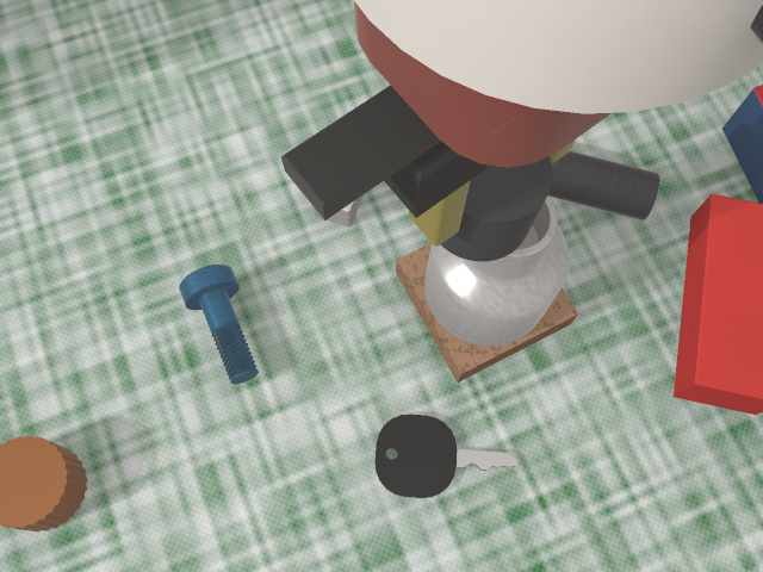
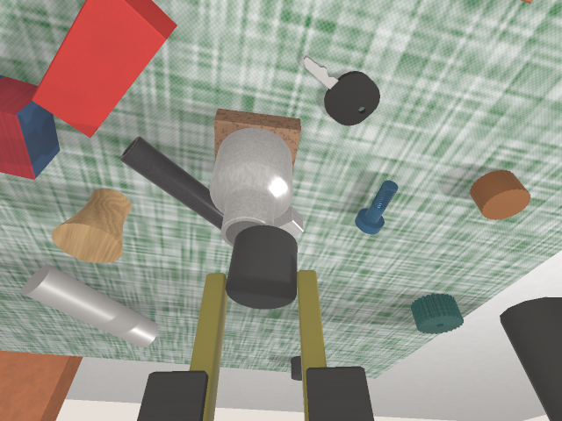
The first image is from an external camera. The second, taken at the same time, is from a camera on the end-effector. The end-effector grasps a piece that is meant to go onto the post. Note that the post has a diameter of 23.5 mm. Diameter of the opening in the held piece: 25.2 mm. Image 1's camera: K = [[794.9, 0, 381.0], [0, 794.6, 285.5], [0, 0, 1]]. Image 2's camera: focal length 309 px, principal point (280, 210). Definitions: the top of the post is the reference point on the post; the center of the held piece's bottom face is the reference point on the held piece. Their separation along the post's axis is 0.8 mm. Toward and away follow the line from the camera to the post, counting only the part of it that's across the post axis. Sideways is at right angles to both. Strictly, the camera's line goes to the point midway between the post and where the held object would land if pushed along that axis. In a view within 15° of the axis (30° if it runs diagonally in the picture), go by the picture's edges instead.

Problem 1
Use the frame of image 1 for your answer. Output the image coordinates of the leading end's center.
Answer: (478, 213)
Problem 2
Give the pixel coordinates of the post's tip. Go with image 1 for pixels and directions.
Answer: (515, 216)
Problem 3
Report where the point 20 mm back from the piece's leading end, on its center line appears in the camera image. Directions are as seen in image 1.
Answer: (491, 177)
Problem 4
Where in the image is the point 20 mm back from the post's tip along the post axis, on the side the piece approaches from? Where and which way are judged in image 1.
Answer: (529, 182)
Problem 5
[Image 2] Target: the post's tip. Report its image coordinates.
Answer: (247, 235)
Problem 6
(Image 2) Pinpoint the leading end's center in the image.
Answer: (265, 245)
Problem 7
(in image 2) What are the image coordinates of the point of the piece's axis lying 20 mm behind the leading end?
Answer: (261, 284)
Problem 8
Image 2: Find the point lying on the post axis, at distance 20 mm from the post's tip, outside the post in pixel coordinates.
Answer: (243, 274)
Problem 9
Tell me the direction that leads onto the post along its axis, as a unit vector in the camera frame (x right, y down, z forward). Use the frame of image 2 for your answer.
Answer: [0.00, -0.72, 0.70]
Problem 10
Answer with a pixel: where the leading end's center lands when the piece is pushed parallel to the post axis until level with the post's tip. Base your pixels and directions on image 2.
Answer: (266, 244)
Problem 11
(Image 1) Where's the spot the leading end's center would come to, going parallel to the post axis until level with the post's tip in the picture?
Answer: (477, 214)
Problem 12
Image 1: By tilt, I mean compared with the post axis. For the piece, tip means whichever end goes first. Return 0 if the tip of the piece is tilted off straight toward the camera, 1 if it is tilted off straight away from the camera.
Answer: 0
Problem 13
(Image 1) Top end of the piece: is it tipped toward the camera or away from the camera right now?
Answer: away
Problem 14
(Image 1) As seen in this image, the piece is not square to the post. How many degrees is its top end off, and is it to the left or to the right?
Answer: 2 degrees, to the right
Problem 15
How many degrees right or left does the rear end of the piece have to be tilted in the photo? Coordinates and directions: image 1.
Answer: 2° left.
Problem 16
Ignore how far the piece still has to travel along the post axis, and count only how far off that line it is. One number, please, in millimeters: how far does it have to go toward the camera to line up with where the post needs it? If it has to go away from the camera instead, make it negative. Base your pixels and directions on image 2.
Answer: +5 mm
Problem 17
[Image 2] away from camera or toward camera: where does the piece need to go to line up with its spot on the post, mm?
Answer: toward camera, 5 mm
